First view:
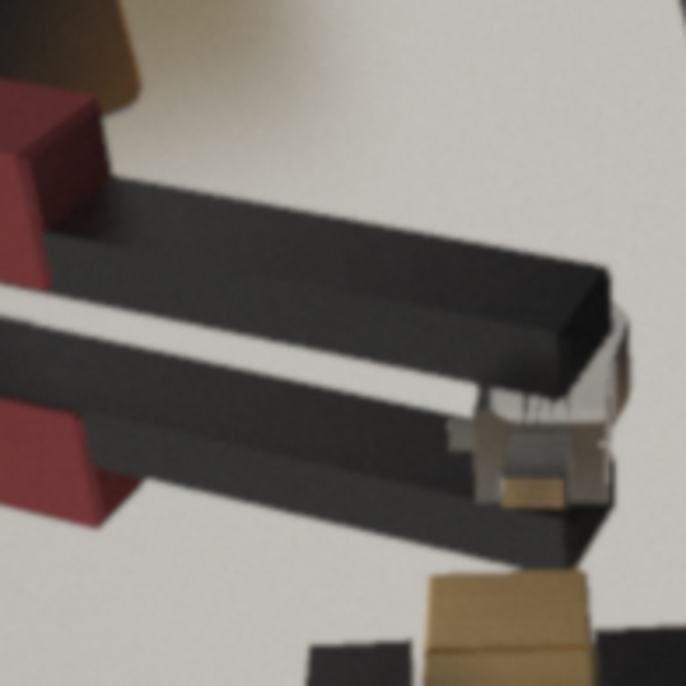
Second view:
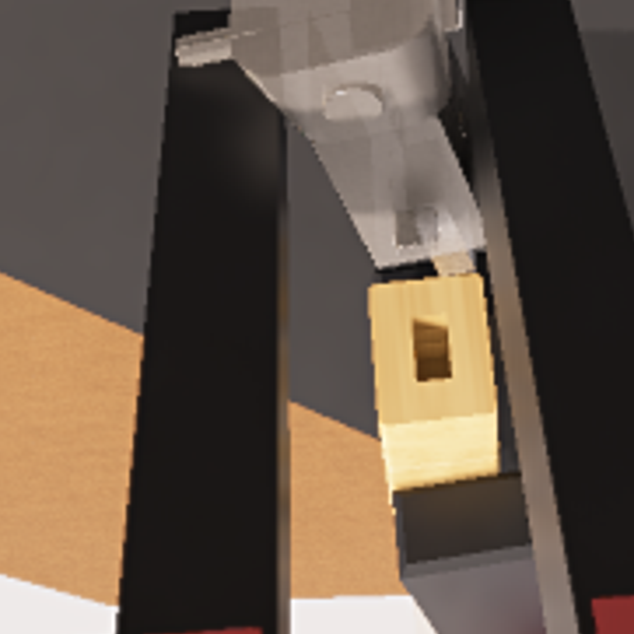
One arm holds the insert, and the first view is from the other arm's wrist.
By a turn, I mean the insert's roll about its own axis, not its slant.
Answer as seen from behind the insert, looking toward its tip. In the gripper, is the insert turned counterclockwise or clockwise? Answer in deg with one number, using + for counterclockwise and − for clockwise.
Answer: -1
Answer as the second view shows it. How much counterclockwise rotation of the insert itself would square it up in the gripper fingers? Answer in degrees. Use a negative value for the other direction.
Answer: 1
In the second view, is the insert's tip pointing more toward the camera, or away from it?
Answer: Away
